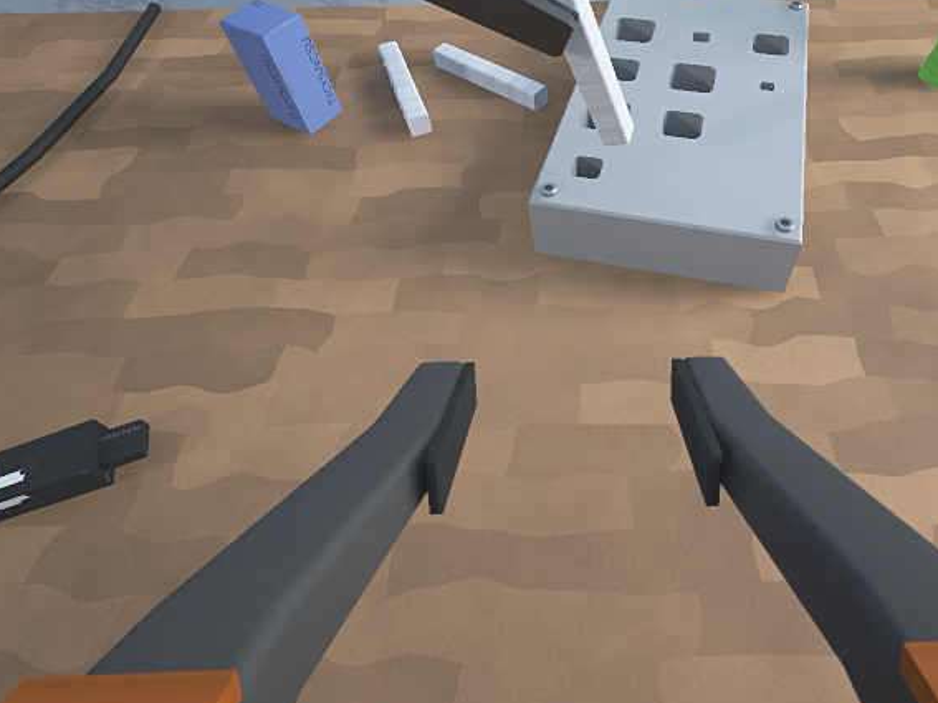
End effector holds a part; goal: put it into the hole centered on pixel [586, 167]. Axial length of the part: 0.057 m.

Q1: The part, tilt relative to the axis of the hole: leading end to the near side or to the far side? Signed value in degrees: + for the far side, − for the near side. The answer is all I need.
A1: -2
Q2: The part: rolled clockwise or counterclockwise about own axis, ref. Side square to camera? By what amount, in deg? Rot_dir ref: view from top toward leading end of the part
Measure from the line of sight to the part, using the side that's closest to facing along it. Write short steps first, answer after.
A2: Across its leading end, its midline runs from (605, 136) to (631, 133)
Square to the camera, that would run from (604, 140) to (631, 129)
So it's rolled about 26° clockwise
Final answer: clockwise, 26°
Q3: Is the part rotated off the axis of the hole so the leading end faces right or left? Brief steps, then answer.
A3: Leading end at (618, 135)
30 mm back along its center line: (584, 48)
If it were straight, that would be at (619, 44)
The difference has a component of 34.9 px left
At about 3.83 px/mm, that's 34.9 / 3.83 = 9.1 mm
Its top leans asin(9.1 / 30) = 18° that way, so its leading end points right
Final answer: right
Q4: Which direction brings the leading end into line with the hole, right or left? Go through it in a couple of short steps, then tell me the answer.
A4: Leading end at (618, 135), hole at (586, 167)
Gap along the axis ≈ 16.4 mm
Pushed straight in, it lands at (618, 175)
Its miss has a component of 31.1 px right
Scale that way ≈ 3.1 px/mm
Offset = 31.1 / 3.1 = 10.0 mm
Final answer: left
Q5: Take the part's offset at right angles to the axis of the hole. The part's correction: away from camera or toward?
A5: Away from the camera.
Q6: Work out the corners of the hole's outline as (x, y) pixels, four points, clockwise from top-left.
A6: (575, 155), (604, 159), (598, 179), (568, 175)
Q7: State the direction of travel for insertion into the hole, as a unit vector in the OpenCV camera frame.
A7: [0.02, 0.61, 0.79]
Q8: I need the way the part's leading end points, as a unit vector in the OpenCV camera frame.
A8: [0.32, 0.60, 0.73]
